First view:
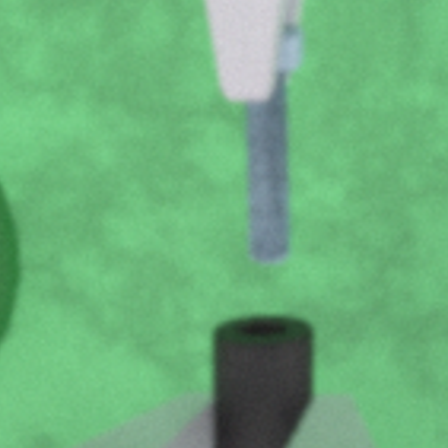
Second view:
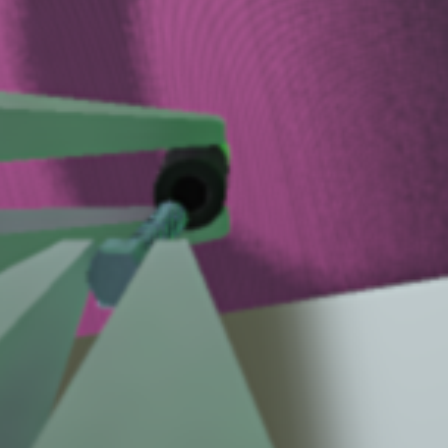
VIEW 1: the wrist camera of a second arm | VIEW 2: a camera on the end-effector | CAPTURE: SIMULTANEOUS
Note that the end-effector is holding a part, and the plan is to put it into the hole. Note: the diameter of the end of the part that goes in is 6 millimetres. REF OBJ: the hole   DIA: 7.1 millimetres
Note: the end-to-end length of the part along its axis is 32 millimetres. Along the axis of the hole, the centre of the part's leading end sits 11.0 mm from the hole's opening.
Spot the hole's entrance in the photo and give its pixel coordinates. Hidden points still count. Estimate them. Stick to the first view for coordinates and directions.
(263, 328)
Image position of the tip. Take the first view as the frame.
(270, 255)
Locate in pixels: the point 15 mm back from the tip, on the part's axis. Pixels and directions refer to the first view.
(267, 152)
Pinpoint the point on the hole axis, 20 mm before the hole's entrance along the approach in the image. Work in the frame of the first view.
(263, 187)
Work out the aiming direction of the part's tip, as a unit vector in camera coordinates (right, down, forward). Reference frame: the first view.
[-0.01, 0.97, 0.24]
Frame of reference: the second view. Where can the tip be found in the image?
(171, 217)
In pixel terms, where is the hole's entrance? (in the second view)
(189, 194)
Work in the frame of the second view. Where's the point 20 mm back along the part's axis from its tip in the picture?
(138, 253)
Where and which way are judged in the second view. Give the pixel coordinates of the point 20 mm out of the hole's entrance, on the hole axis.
(182, 224)
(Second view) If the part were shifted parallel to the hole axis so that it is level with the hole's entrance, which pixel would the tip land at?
(176, 201)
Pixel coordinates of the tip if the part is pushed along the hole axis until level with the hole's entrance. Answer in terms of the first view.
(270, 333)
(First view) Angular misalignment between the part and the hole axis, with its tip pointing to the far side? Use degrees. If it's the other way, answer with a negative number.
10.8
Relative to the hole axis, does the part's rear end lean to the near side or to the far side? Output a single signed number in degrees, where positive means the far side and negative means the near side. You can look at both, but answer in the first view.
-10.8
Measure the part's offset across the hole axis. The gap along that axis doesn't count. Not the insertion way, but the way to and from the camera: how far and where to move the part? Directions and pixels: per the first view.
2.8 mm farther from the camera
